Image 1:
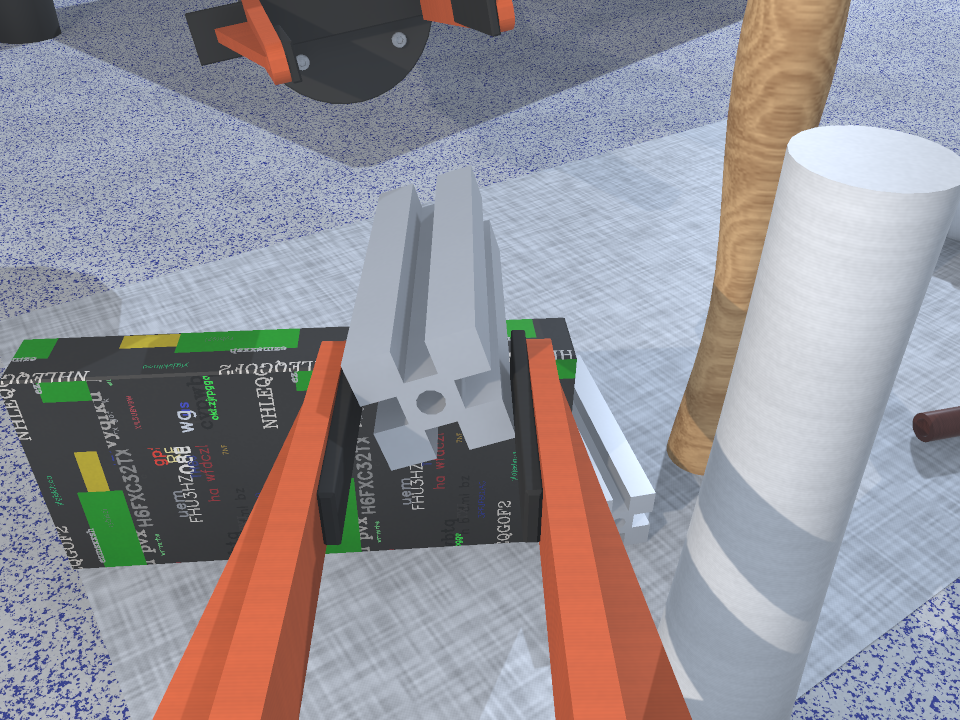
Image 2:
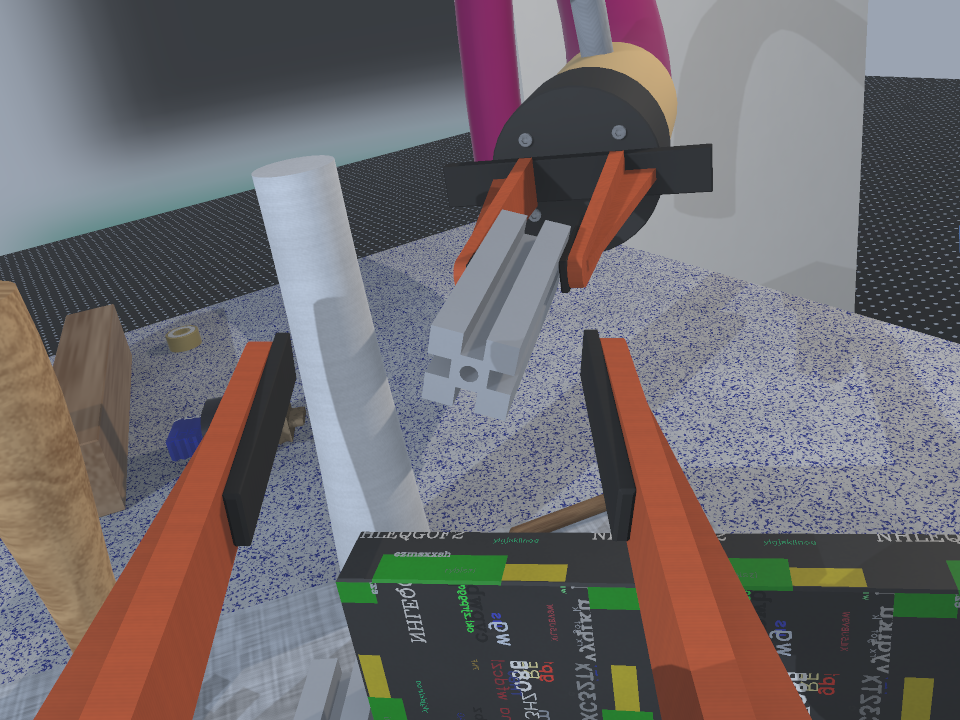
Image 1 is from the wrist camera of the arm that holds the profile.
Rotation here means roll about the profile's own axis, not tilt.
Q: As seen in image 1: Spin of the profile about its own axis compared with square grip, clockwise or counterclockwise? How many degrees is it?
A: Counterclockwise, 18 degrees
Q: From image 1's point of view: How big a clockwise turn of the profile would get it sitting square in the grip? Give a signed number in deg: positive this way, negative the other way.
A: +18
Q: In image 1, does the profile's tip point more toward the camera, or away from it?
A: Away
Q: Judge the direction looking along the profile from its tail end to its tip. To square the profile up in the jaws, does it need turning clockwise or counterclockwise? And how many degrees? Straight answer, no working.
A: Clockwise, 18 degrees
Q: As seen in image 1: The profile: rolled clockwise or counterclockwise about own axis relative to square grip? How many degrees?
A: Counterclockwise, 18 degrees
